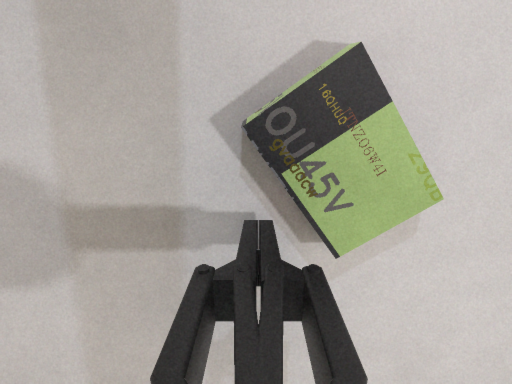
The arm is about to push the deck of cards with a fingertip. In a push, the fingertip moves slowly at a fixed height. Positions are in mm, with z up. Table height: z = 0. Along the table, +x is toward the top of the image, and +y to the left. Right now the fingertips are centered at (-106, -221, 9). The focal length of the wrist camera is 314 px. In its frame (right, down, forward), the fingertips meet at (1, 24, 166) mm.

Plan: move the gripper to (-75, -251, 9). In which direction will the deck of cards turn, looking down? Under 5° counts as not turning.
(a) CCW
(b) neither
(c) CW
b
